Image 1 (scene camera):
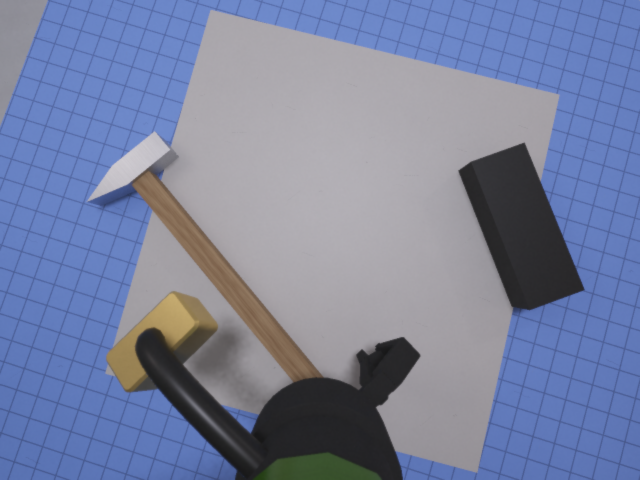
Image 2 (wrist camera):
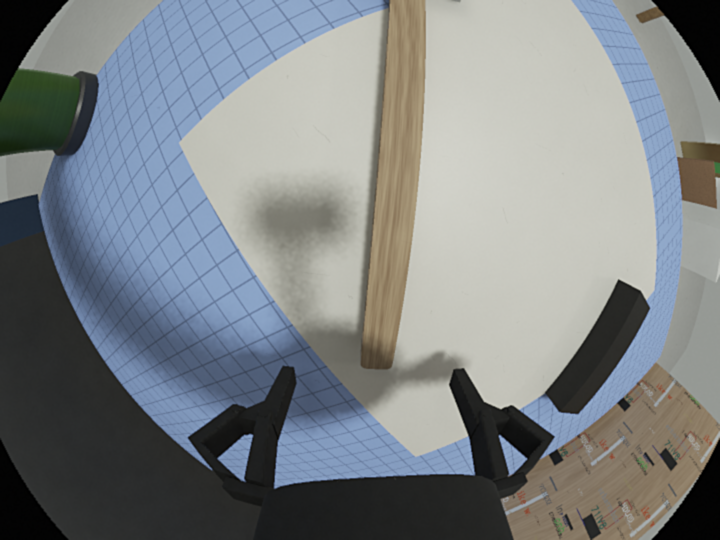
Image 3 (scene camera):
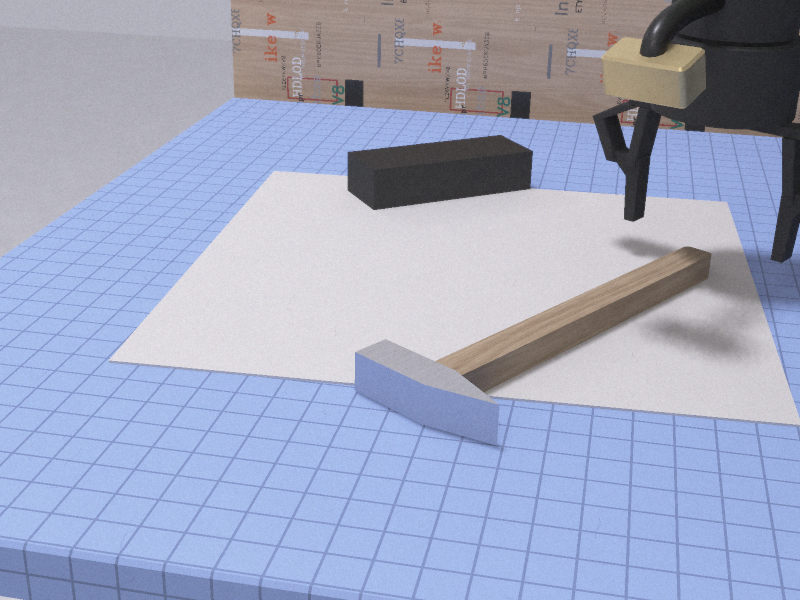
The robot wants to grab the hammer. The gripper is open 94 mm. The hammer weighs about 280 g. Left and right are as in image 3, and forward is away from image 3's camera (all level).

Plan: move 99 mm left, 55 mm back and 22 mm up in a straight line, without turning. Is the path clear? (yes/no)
yes
